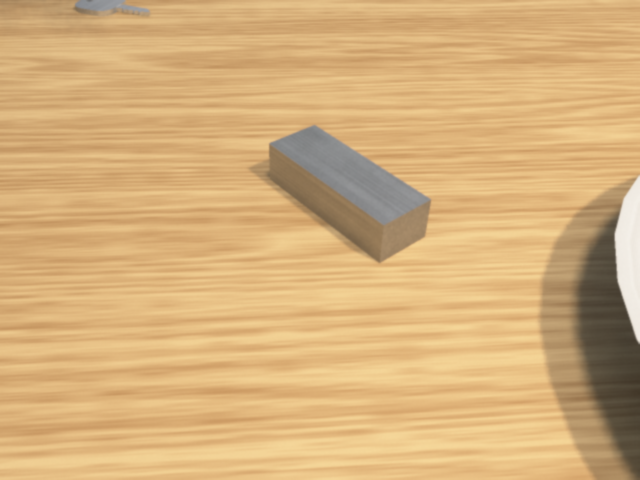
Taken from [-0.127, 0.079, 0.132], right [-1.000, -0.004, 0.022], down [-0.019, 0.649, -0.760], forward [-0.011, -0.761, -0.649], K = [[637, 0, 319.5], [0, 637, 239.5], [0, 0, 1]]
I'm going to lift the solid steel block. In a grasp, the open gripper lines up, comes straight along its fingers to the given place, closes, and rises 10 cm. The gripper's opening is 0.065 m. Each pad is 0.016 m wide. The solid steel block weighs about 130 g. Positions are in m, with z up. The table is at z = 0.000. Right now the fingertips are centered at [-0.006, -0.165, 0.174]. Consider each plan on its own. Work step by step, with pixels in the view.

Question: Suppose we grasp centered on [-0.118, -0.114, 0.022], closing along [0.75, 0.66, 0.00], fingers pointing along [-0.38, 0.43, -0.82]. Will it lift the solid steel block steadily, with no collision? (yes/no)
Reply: Open fingertips: [210, 149] and [359, 89]
Their height above the table: 0.022 m
Way in: clear.
Between the pads: nothing. They close 0.005 m short of it.
Answer: no

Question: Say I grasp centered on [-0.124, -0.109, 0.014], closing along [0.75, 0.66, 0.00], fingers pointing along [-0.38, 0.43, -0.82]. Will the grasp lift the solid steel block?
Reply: Open fingertips: [227, 181] and [373, 116]
Their height above the table: 0.014 m
Way in: clear.
The fingers overlap it by 0.006 m from their tips.
Width at the pads: 0.020 m
Once gripped, the pads press on it head-on.
Weight: about 130 g
Center of mass: [344, 188]
The pads can hold that.
Answer: Yes.

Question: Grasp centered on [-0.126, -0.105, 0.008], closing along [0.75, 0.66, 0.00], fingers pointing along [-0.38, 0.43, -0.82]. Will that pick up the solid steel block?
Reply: Open fingertips: [234, 201] and [378, 135]
Their height above the table: 0.008 m
Way in: clear.
The fingers overlap it by 0.013 m from their tips.
Width at the pads: 0.019 m
Once gripped, the pads press on it head-on.
Weight: about 130 g
Center of mass: [344, 188]
The pads can hold that.
Answer: Yes.

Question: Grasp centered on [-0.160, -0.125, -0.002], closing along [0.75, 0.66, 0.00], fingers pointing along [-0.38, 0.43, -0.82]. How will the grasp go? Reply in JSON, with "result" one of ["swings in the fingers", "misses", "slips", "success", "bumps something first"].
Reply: Open fingertips: [338, 193] and [457, 133]
Their height above the table: -0.002 m
Way in: a finger hits the solid steel block at [284, 139].
Answer: {"result": "bumps something first"}

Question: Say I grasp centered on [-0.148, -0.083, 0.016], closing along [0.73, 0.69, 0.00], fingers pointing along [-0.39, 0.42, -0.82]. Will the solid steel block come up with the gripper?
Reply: Open fingertips: [303, 230] and [446, 149]
Their height above the table: 0.016 m
Way in: clear.
The fingers overlap it by 0.005 m from their tips.
Width at the pads: 0.019 m
Once gripped, the pads press on it head-on.
Weight: about 130 g
Center of mass: [344, 188]
The pads can hold that.
Answer: Yes.

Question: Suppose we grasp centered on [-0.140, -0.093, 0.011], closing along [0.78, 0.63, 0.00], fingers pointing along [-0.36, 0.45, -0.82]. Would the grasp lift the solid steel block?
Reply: Open fingertips: [273, 218] and [423, 149]
Their height above the table: 0.011 m
Way in: clear.
The fingers overlap it by 0.011 m from their tips.
Width at the pads: 0.019 m
Once gripped, the pads press on it head-on.
Weight: about 130 g
Center of mass: [344, 188]
The pads can hold that.
Answer: Yes
